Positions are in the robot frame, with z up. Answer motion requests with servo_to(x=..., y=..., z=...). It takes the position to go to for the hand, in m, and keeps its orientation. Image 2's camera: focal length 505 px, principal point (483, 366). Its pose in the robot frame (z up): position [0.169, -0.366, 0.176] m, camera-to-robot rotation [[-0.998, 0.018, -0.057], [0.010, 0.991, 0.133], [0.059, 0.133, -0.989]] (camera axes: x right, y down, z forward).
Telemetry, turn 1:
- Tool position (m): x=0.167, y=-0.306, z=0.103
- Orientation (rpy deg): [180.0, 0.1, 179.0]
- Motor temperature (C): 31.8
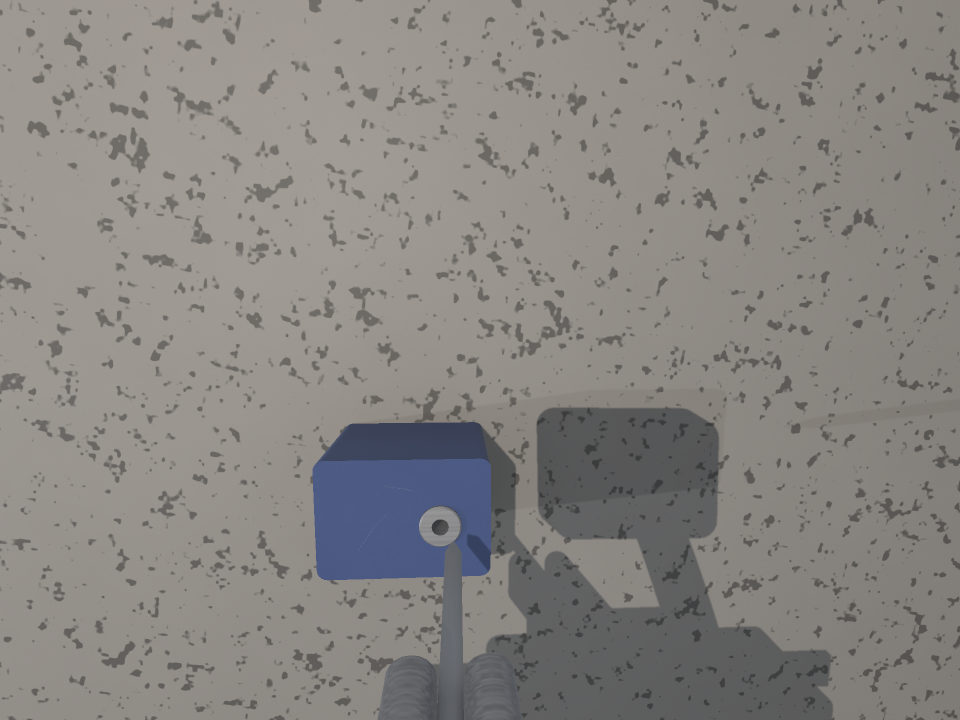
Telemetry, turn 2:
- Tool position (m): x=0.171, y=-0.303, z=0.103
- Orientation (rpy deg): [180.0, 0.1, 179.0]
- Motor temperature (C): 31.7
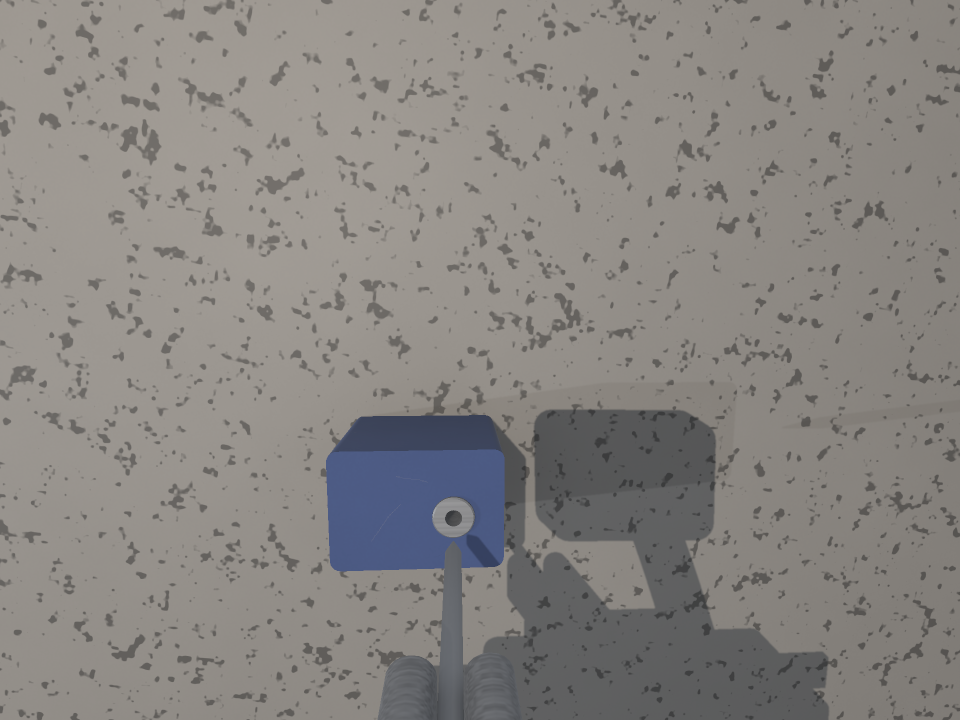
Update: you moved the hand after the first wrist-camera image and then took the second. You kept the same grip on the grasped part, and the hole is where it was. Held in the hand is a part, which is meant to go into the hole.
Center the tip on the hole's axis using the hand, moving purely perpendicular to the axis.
servo_to(x=0.171, y=-0.303, z=0.103)
